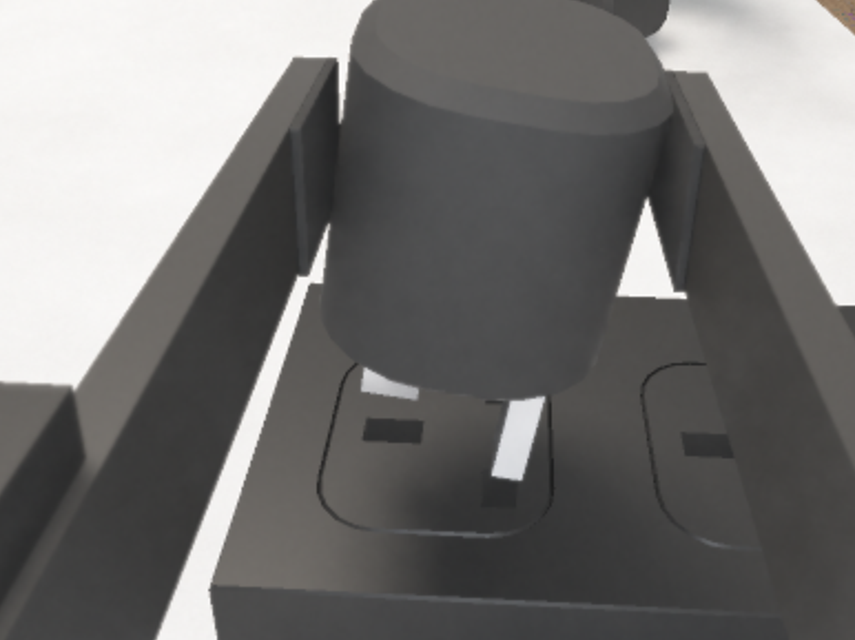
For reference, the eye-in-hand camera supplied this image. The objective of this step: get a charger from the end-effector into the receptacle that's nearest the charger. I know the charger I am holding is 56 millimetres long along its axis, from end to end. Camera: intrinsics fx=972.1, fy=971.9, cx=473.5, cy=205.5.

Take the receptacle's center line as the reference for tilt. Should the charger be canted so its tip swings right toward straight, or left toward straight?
Right
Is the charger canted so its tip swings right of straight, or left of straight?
Left
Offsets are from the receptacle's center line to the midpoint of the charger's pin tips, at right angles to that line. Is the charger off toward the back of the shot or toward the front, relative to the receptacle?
Toward the front
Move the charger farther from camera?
Yes
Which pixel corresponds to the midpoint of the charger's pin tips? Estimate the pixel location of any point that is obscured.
[441, 397]
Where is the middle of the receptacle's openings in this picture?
[440, 432]
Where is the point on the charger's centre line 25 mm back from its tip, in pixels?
[471, 253]
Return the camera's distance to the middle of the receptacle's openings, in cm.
15.8 cm
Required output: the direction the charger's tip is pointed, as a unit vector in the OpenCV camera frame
[-0.17, 0.85, 0.50]
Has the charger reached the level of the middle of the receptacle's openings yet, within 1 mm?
no
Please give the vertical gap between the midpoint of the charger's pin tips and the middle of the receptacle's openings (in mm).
14.4 mm
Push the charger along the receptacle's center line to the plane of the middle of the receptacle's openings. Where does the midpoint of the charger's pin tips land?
[441, 470]
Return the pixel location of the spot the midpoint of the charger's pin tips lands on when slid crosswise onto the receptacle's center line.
[441, 361]
